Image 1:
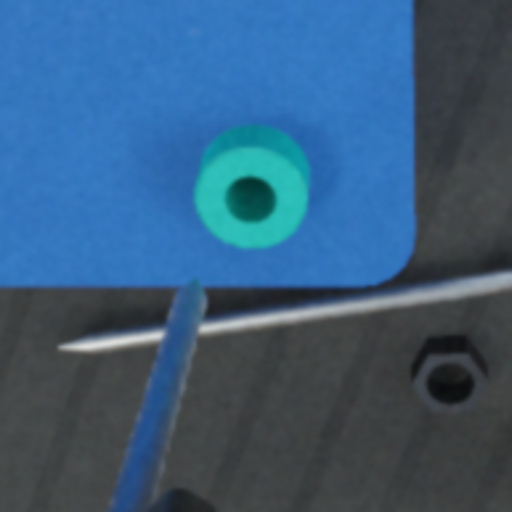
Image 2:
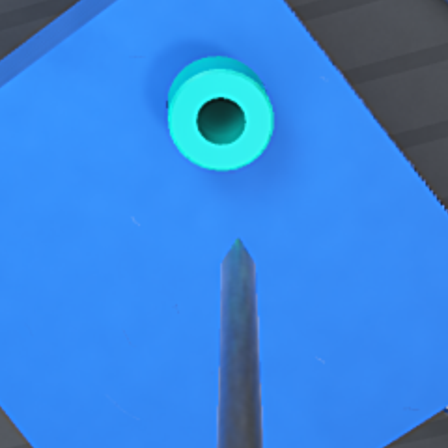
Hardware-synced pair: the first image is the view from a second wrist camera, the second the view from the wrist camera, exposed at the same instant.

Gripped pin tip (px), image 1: (196, 279)
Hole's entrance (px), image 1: (250, 199)
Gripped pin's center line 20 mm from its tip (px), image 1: (170, 369)
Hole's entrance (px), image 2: (221, 121)
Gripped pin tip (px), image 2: (238, 240)
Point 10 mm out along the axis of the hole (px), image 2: (227, 149)
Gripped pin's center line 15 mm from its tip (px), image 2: (239, 331)
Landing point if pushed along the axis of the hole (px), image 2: (222, 157)
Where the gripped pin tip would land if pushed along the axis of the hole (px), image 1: (216, 178)
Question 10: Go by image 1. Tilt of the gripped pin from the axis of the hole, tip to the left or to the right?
Right
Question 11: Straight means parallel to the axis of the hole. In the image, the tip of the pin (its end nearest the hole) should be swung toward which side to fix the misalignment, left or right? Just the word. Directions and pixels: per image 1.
left
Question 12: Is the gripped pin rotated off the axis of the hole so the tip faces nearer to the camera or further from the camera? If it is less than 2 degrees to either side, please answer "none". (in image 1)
Further
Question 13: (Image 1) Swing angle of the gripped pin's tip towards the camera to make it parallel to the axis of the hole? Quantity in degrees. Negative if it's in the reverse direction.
6.3
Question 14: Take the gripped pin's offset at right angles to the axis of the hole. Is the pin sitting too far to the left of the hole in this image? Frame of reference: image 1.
Yes
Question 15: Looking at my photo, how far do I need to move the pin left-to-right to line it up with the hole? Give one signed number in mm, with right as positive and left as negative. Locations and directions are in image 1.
+4.4 mm
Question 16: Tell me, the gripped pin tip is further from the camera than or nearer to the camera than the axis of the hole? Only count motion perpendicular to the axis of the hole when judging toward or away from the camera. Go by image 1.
Nearer
